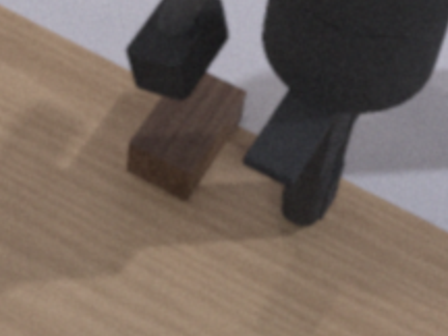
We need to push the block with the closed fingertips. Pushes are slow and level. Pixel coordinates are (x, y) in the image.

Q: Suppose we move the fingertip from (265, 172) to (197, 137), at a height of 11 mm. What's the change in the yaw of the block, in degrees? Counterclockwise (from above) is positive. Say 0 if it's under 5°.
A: 0

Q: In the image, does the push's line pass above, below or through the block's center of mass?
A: Through it

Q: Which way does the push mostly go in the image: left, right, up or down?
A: left
